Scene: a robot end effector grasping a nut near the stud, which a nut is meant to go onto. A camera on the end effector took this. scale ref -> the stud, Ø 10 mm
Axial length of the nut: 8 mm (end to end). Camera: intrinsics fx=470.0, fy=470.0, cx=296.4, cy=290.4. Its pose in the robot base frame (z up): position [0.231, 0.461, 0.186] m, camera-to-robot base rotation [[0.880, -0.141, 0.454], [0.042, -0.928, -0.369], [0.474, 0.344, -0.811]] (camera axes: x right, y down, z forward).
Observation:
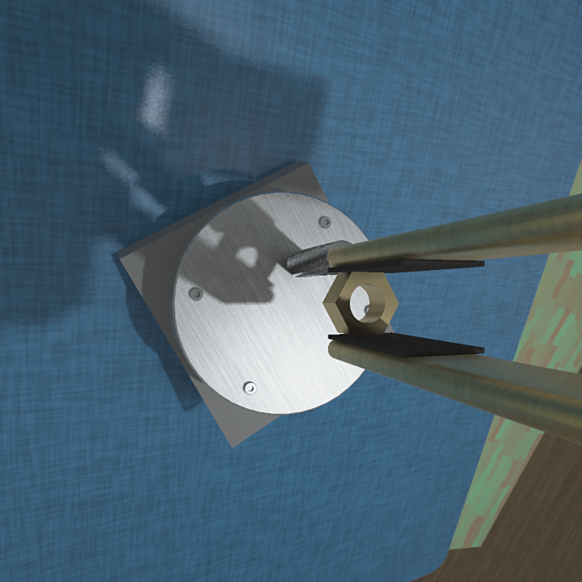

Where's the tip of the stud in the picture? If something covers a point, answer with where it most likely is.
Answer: (343, 256)

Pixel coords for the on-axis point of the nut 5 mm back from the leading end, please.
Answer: (361, 303)

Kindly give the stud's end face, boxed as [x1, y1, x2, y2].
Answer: [328, 240, 358, 273]

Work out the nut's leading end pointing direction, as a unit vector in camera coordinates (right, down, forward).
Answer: [-0.35, 0.01, 0.94]

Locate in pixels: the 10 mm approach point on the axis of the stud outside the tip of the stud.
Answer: (358, 254)

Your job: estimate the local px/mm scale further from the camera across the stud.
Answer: 3.2

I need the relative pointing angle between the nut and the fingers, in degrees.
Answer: 2

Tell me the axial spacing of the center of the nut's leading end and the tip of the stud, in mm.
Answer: 7

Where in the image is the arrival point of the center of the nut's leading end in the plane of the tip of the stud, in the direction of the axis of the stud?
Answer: (342, 302)

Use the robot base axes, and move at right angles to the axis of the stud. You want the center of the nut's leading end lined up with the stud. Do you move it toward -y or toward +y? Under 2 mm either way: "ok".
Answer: +y

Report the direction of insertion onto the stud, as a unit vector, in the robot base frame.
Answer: [0.15, -0.36, -0.92]

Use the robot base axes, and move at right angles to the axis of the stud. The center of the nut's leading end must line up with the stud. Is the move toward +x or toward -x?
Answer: +x

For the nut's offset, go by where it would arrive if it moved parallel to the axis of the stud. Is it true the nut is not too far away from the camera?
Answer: Yes

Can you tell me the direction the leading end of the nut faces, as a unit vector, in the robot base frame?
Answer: [0.12, -0.37, -0.92]

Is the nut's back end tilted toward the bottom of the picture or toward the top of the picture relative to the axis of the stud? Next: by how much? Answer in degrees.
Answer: 1° up
